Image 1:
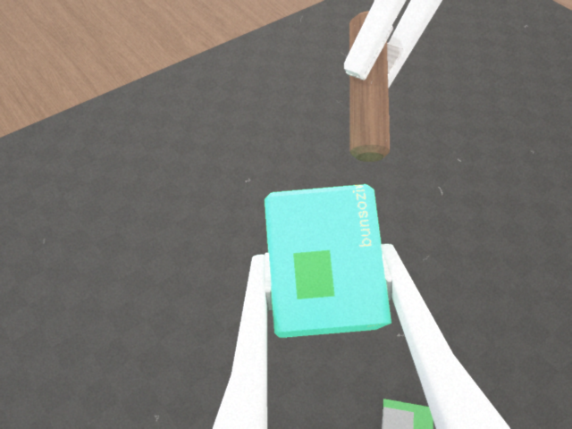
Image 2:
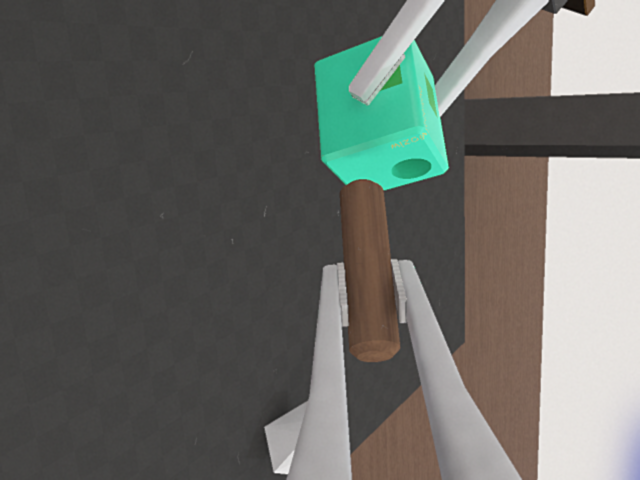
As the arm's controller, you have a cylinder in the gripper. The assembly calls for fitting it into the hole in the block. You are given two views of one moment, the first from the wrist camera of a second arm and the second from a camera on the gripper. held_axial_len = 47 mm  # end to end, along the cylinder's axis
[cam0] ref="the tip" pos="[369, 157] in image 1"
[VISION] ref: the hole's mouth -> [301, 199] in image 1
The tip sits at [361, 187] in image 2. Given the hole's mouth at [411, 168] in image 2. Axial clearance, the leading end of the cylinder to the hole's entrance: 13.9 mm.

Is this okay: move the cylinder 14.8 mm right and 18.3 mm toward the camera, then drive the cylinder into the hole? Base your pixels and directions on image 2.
No. That move goes the wrong way. Tilt the cylinder's tail end 6° away from the camera, pivoting on its tip. Move the cylinder 14.8 mm right and 18.3 mm away from the camera. Then guide it straight in.
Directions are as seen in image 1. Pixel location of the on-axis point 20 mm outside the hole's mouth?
[294, 132]
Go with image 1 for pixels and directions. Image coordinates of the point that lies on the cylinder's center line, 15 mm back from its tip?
[369, 110]
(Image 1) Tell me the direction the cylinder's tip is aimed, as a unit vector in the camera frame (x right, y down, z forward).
[-0.02, 0.97, -0.24]
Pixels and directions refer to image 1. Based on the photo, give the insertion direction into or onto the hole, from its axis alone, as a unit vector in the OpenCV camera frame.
[0.08, 0.96, -0.27]
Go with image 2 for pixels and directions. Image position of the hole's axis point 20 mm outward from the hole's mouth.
[419, 228]
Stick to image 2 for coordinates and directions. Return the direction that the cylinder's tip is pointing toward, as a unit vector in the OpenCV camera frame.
[-0.04, -0.87, 0.49]
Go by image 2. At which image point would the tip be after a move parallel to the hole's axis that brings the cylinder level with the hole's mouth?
[356, 143]
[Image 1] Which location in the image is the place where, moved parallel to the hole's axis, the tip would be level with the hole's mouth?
[375, 201]
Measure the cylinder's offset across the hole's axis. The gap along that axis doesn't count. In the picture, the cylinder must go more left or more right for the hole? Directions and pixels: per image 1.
More left
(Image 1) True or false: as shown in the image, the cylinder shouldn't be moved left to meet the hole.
False
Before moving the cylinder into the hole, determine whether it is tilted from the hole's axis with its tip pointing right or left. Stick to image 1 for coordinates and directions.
Left
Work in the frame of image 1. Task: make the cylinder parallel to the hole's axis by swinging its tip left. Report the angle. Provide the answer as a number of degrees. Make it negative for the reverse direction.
-6
